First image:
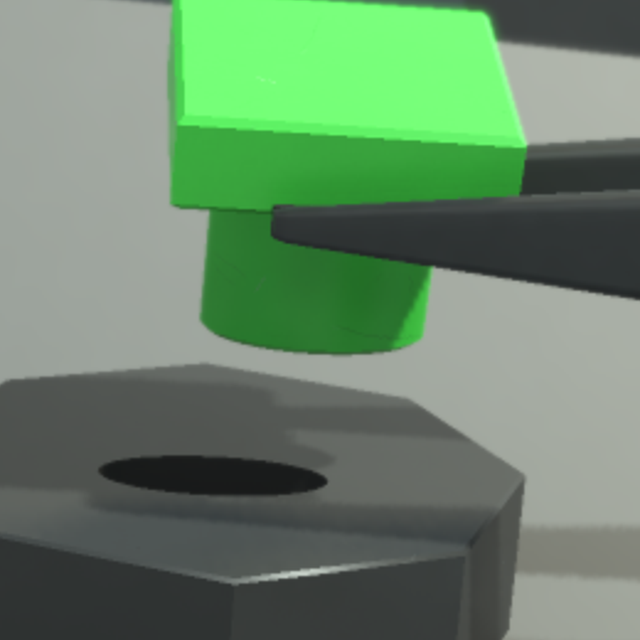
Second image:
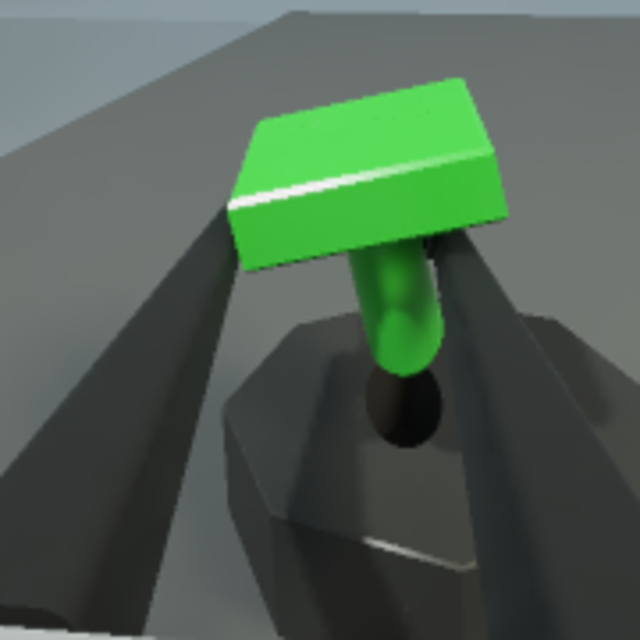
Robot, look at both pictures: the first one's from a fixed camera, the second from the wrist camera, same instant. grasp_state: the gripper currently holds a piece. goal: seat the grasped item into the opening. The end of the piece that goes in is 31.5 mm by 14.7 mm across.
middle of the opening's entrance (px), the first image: (213, 475)
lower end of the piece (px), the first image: (311, 333)
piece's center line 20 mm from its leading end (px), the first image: (325, 203)
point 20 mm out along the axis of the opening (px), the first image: (222, 341)
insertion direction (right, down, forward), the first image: [-0.07, 0.94, 0.33]
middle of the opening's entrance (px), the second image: (403, 397)
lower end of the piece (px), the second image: (405, 332)
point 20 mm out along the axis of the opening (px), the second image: (400, 308)
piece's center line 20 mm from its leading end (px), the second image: (382, 236)
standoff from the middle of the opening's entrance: 21.7 mm
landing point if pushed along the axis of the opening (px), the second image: (409, 434)
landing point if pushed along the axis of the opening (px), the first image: (299, 478)

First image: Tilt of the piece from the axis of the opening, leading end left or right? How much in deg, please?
left, 2 degrees

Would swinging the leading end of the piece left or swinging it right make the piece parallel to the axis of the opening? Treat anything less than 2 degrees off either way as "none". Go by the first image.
none

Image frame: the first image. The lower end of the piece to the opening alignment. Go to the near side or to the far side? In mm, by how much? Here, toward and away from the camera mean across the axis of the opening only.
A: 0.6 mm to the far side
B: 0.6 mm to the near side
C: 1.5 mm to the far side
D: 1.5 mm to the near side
D

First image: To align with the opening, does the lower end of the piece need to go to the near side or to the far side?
near side

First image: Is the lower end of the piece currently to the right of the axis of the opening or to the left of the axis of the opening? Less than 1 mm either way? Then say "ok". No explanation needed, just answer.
right

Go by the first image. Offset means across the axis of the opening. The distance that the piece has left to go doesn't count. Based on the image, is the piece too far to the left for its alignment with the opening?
No

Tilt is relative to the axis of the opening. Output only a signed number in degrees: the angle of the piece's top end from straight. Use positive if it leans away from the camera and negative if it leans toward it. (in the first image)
-11

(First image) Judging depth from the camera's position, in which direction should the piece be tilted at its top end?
Away from the camera's position

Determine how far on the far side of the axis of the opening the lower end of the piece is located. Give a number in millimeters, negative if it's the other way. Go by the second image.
-12.3

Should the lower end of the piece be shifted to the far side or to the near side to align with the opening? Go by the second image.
far side
